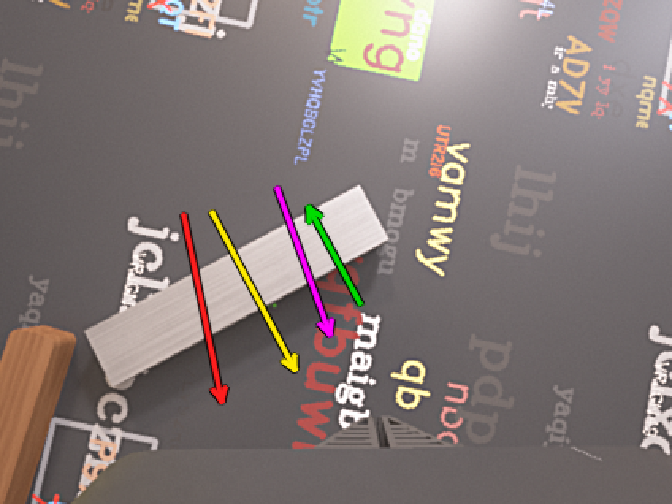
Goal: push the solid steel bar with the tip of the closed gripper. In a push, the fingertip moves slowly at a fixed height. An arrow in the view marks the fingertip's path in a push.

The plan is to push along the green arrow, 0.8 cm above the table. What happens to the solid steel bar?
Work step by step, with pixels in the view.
The push goes from (360, 304) to (308, 207).
In the view, it goes mostly up.
The center of mass is at (242, 284).
The push's line passes right of the center of mass.
Pushing up, right of the center of mass, turns it counterclockwise.
Answer: It slides, and turns counterclockwise by about 25° (seen from above).
